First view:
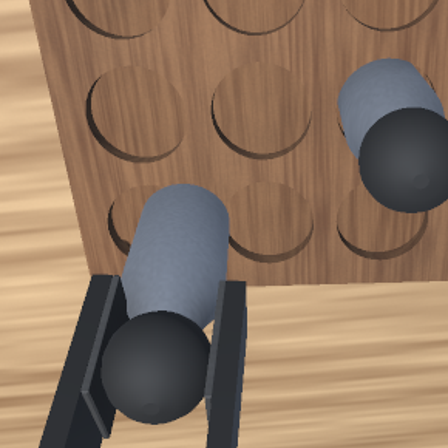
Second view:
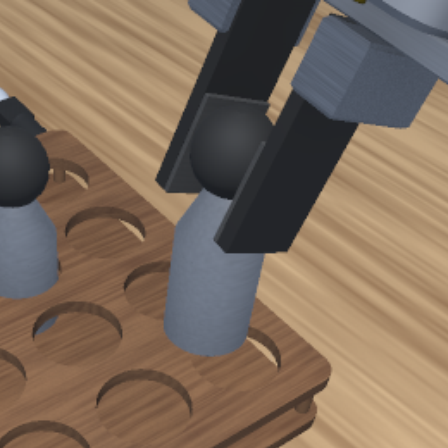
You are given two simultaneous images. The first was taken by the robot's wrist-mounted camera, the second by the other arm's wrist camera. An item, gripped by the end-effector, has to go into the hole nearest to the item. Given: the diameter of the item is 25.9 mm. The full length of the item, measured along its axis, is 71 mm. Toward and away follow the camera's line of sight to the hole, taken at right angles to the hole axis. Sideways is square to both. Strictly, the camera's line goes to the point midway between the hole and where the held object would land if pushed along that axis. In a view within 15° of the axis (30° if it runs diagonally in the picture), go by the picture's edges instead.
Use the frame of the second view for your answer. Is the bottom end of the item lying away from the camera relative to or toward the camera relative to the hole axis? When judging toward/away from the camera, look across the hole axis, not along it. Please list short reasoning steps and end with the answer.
The second view: leading end at (204, 328), hole at (235, 355)
The first view: leading end at (186, 221), hole at (153, 227)
Let g be the gap along the axis, d the offset away from the second view's camera, and s the offset to the right in the second view
s ≈ -10.8 mm
In the second view it looks 6.2 mm out along the axis: 0.69 g + 0.73 d + 0.02 s = 6.2
In the first view it looks 7.8 mm across the axis (right is positive): 0.95 d - 0.32 s = 7.8
Solving: g = 4.5 mm, d = 4.6 mm
=> Away

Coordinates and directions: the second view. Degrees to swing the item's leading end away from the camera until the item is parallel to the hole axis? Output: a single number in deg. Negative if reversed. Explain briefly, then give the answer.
If it were straight, the item would be seen about 45° from end-on
It's seen about 50° from end-on
Its rear end leans 50 - 45 = 5° away from the camera, so its leading end points toward the camera
=> 5
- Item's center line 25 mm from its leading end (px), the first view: (176, 271)
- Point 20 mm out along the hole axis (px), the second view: (245, 309)
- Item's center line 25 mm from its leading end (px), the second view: (216, 262)
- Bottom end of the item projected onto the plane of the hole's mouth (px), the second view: (203, 339)
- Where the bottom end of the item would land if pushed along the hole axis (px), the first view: (188, 214)

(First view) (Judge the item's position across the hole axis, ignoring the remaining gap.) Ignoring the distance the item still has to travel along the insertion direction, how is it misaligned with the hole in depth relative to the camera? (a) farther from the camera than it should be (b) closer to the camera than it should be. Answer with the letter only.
b

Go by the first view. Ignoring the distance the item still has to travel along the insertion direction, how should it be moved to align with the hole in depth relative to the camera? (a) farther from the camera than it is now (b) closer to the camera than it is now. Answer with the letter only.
a
